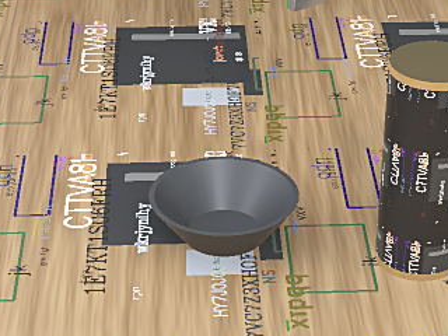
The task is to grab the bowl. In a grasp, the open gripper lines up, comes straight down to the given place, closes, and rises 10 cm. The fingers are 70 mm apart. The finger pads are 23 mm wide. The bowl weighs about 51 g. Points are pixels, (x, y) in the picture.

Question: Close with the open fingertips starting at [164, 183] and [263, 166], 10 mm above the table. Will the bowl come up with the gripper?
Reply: No
